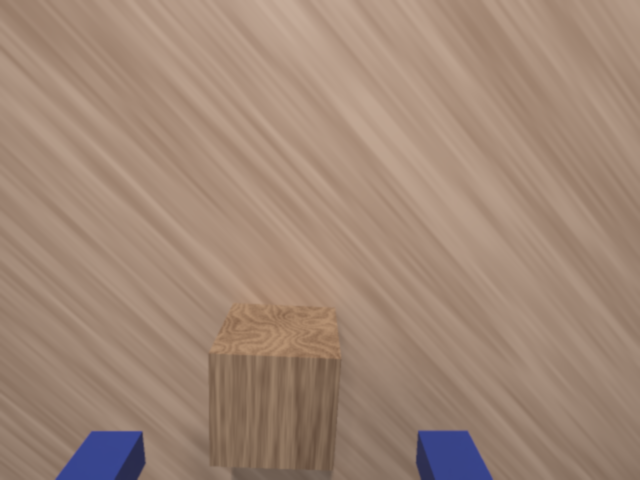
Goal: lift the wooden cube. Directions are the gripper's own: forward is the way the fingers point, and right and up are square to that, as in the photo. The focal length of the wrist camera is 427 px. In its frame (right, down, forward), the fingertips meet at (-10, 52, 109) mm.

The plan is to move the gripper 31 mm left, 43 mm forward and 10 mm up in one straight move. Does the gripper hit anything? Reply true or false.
true

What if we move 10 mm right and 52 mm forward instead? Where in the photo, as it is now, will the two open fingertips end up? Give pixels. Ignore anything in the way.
(226, 346) and (410, 347)
